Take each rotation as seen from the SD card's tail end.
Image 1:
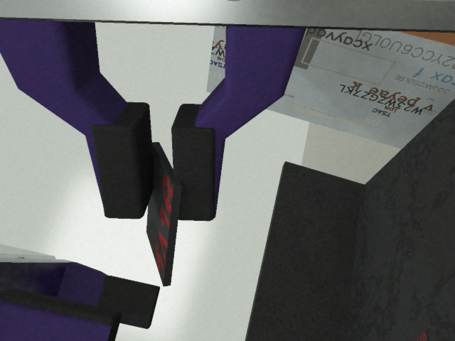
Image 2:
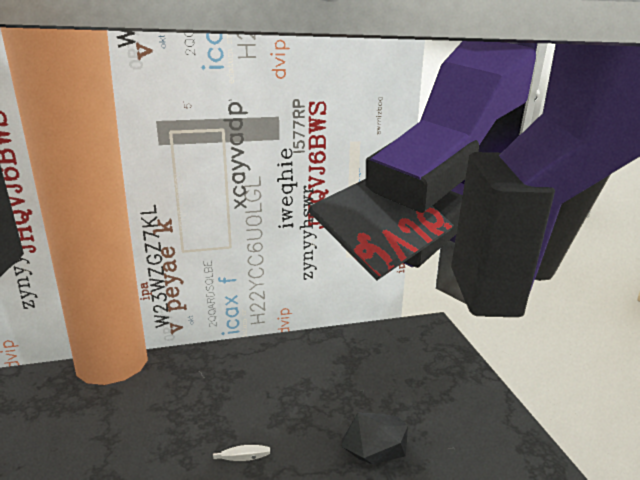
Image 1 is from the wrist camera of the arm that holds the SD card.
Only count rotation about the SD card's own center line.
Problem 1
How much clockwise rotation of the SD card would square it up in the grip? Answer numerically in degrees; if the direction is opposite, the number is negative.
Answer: 22
